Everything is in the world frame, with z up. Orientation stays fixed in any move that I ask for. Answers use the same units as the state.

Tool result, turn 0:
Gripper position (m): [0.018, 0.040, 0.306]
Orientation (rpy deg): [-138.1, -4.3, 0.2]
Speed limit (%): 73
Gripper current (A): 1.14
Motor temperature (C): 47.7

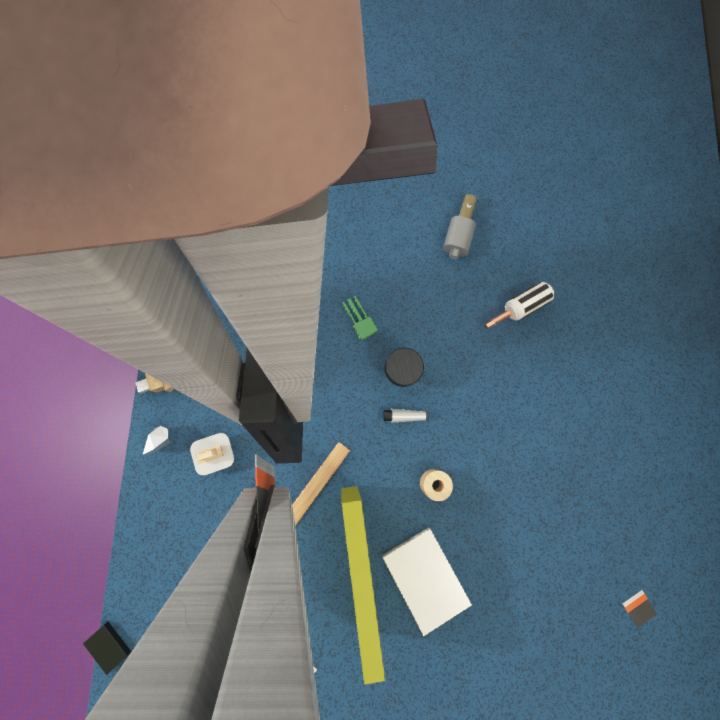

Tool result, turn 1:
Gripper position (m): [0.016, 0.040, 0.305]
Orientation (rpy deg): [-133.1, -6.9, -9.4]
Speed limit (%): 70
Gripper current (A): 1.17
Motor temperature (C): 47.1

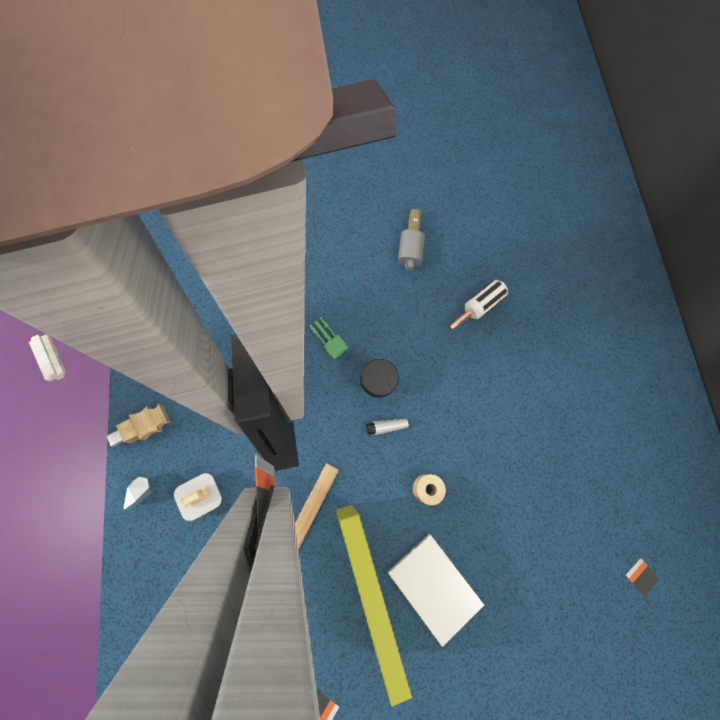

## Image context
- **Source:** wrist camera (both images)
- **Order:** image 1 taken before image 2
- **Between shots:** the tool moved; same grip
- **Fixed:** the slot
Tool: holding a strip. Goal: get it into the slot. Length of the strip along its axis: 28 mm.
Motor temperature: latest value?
47.1 C

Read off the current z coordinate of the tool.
0.305

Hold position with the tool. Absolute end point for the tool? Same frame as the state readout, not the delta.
[0.016, 0.040, 0.305]
